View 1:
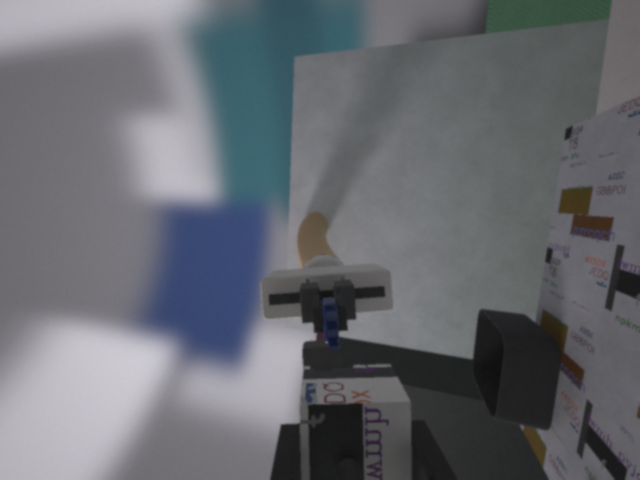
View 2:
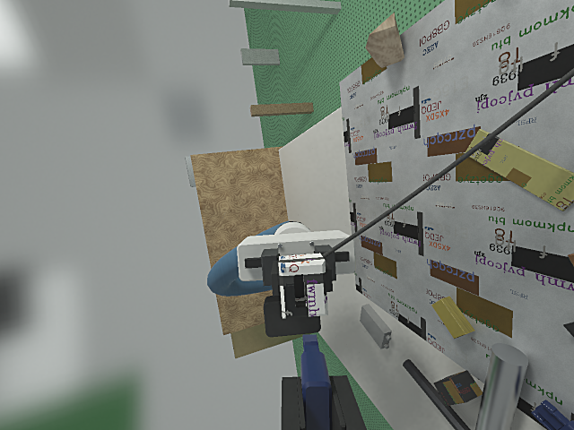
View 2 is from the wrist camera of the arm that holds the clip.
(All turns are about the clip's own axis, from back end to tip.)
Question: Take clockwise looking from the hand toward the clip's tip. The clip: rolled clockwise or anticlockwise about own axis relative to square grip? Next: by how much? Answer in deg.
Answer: 0 deg
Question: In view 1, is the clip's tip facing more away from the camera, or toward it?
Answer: Toward
